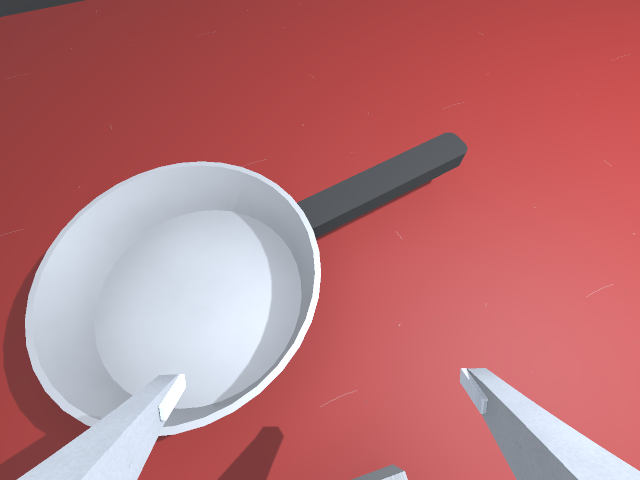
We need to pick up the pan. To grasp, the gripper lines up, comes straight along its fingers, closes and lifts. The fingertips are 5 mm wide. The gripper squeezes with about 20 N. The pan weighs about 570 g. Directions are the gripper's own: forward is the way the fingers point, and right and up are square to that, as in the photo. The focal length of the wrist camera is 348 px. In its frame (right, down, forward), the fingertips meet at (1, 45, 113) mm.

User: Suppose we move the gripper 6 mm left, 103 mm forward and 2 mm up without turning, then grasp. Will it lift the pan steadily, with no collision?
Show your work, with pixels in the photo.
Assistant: Open fingertips: (237, 276) and (382, 273)
Their height above the table: 27 mm
Way in: clear.
The fingers overlap it by 23 mm from their tips.
Width at the pads: 6 mm
Once gripped, the pads press on it about 15° from head-on.
Weight: about 570 g
Center of mass: (207, 283)
That's more twist than the pads can resist.
Answer: No.

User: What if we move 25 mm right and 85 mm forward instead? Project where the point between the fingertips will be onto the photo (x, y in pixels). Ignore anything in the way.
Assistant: (366, 286)

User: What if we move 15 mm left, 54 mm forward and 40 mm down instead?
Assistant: (293, 385)

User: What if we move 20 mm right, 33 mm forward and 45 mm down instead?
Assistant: (368, 423)

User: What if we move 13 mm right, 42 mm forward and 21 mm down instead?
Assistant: (350, 363)
